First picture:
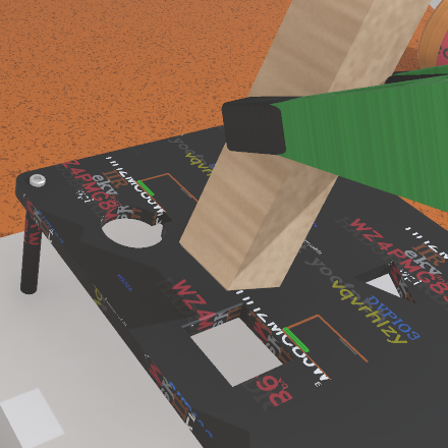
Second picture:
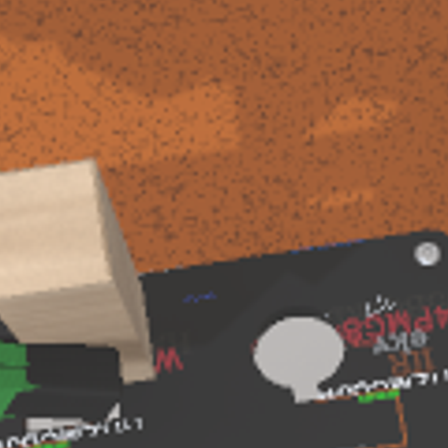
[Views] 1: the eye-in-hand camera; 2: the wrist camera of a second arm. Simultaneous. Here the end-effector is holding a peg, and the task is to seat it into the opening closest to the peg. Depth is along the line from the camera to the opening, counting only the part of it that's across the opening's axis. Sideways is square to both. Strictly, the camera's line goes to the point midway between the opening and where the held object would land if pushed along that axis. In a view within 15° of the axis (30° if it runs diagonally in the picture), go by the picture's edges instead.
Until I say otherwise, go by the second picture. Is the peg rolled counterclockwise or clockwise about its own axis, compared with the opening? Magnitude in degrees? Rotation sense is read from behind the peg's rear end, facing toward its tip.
Counterclockwise, 1 degree

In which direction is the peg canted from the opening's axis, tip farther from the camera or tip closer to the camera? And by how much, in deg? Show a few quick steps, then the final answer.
If it were straight, the peg would be seen about 29° from end-on
It's seen about 11° from end-on
Its rear end leans 29 - 11 = 18° closer to the camera, so its tip points farther from the camera
Answer: Farther, 18 degrees

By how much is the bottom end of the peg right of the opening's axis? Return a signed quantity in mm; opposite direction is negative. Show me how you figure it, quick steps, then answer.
Tip at (102, 340), opening at (68, 382)
Gap along the axis ≈ 14.2 mm
Pushed straight in, it lands at (114, 376)
Its miss has a component of 45.2 px right
Scale that way ≈ 5.7 px/mm
Offset = 45.2 / 5.7 = 7.9 mm
Answer: 7.9
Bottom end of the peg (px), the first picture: (227, 266)
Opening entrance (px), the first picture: (238, 342)
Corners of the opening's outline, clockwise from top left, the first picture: (183, 326), (242, 303), (294, 357), (232, 385)
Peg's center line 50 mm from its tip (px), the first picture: (334, 52)
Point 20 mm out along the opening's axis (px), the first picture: (258, 271)
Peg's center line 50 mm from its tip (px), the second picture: (69, 281)
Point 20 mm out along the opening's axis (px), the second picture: (47, 329)
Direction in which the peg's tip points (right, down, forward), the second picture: [-0.05, 0.15, 0.99]
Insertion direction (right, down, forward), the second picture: [0.03, 0.45, 0.90]
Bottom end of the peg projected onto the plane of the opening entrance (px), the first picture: (215, 314)

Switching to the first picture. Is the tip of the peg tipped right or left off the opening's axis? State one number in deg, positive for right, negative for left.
-10

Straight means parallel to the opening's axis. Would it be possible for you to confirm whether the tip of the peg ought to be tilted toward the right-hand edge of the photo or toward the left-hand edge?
It ought to be tilted toward the right-hand edge.
